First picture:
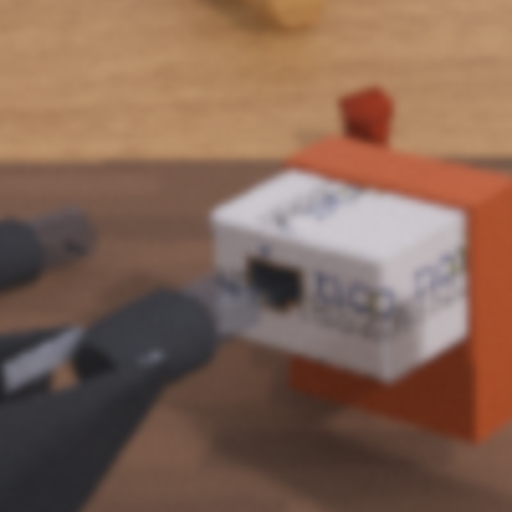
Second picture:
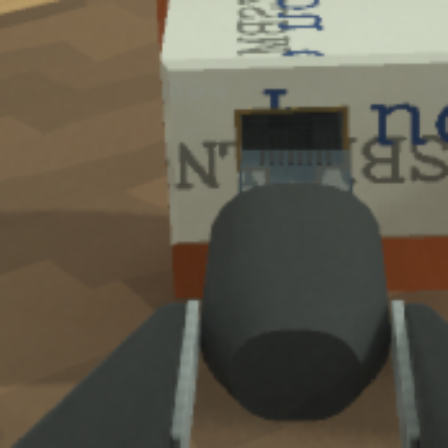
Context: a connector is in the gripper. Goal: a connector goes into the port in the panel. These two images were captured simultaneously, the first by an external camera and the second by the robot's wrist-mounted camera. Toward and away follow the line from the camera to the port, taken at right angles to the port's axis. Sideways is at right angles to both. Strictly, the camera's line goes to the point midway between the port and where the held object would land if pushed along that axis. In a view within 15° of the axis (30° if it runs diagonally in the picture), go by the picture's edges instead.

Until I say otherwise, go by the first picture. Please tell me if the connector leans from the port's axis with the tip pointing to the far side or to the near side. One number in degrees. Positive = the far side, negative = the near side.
-1.4
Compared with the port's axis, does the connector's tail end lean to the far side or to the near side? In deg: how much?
far side, 1.4°
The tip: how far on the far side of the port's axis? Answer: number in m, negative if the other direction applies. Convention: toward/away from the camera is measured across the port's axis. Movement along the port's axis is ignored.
-0.0006
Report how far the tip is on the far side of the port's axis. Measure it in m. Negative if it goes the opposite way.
-0.0006
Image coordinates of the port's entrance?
[275, 281]
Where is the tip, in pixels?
[237, 298]
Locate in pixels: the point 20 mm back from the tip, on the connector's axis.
[164, 336]
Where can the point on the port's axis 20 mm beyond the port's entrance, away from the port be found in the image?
[207, 319]
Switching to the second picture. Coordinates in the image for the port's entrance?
[292, 139]
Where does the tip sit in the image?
[295, 175]
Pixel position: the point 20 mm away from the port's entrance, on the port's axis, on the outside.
[297, 220]
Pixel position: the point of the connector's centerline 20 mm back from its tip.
[295, 268]
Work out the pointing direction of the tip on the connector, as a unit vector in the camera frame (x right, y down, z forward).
[0.00, -0.41, 0.91]
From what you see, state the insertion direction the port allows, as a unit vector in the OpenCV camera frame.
[-0.03, -0.41, 0.91]
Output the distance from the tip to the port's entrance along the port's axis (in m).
0.0114 m
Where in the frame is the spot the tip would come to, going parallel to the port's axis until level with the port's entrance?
[292, 132]
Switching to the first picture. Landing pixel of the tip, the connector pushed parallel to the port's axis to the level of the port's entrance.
[275, 276]
